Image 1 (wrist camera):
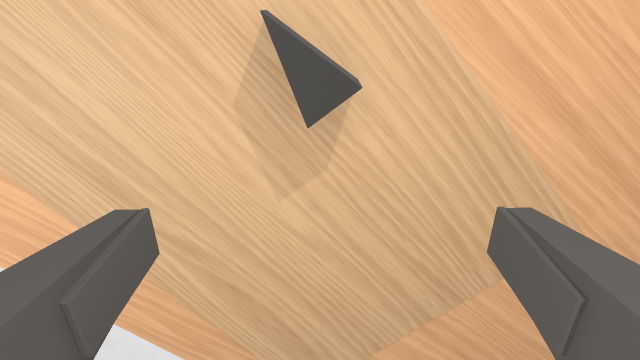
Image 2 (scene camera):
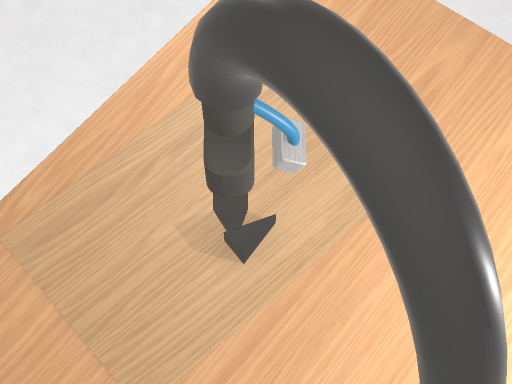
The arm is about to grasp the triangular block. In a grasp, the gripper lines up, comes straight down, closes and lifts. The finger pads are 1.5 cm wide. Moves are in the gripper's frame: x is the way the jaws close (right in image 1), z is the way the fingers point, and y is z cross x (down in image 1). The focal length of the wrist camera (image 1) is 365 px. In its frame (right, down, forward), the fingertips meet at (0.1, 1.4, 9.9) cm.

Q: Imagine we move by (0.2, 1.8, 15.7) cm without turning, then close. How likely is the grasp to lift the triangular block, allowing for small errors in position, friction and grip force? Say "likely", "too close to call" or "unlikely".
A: too close to call

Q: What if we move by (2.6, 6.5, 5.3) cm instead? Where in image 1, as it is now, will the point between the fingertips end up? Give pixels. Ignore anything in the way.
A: (378, 283)
